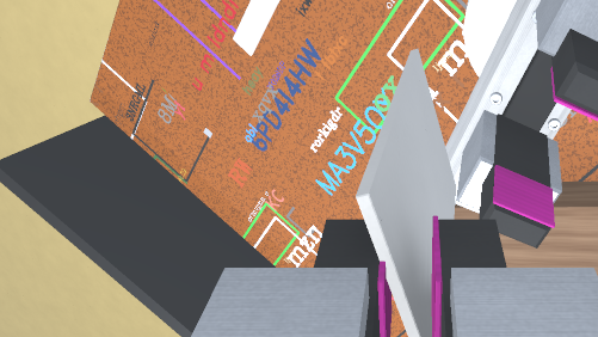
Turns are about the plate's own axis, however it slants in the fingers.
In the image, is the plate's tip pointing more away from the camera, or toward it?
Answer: away
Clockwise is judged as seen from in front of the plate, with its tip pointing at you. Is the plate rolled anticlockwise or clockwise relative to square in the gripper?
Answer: clockwise
